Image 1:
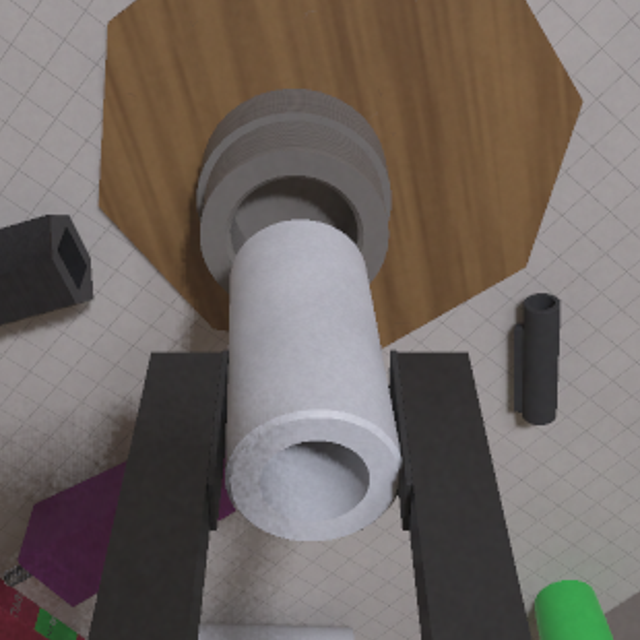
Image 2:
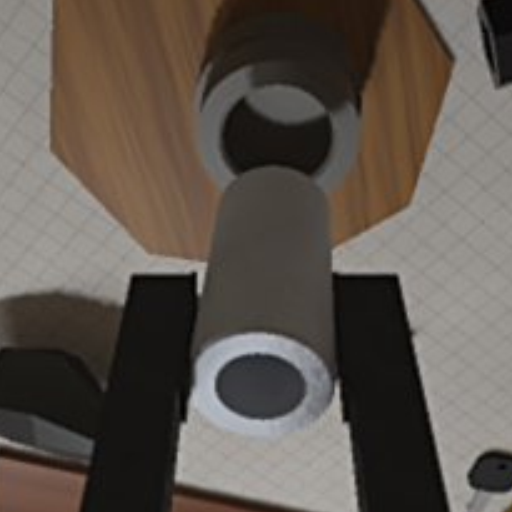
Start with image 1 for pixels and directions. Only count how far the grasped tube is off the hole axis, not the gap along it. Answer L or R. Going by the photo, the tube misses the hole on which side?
R
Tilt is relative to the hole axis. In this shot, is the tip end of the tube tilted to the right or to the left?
It's tilted to the left.
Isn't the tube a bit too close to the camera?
Yes
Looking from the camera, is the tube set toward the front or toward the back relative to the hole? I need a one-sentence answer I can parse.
It is set toward the front.
